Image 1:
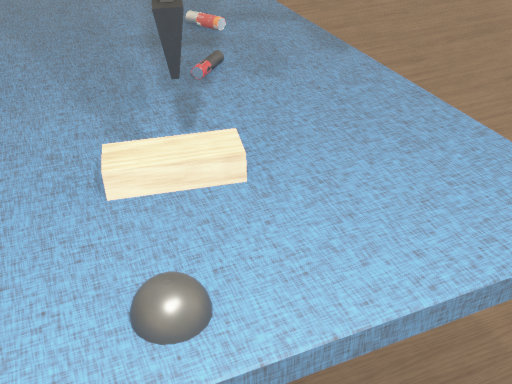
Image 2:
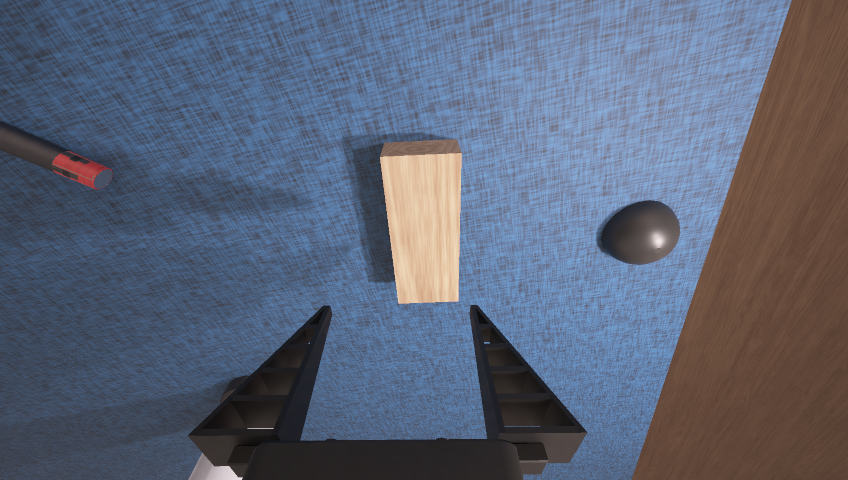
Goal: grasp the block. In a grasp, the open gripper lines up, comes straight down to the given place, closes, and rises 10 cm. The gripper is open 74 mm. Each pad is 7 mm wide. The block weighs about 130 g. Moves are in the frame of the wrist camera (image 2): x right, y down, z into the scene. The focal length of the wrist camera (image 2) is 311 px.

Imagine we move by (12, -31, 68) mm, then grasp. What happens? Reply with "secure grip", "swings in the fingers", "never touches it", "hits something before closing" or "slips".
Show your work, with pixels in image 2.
Open fingertips: (374, 247) and (473, 247)
Their height above the table: 39 mm
Way in: clear.
Between the pads: nothing. They close 8 mm short of it.
Answer: never touches it

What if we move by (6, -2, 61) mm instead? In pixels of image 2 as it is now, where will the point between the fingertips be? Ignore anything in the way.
(414, 288)

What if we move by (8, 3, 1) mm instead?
(415, 315)

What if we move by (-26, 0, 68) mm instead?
(373, 289)

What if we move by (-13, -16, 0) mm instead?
(377, 279)

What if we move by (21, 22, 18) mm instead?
(438, 340)

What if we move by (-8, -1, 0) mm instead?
(385, 307)

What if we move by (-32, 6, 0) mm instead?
(340, 321)
